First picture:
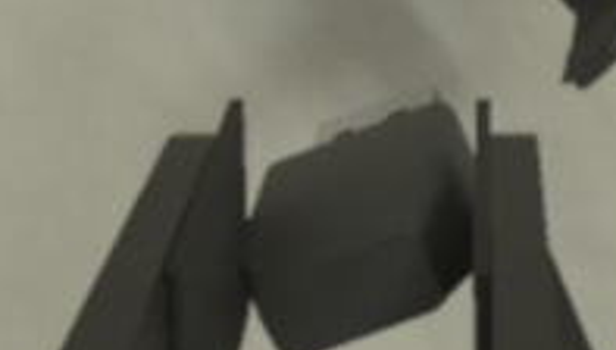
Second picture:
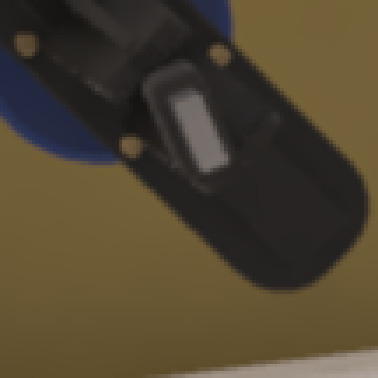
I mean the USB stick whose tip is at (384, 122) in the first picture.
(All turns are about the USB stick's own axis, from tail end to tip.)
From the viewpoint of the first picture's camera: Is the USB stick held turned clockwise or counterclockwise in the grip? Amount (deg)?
Counterclockwise, 22°
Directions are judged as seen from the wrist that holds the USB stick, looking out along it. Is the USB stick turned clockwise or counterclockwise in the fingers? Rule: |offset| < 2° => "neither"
Counterclockwise
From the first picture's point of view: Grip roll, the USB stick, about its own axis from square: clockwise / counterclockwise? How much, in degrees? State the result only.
Counterclockwise, 22°
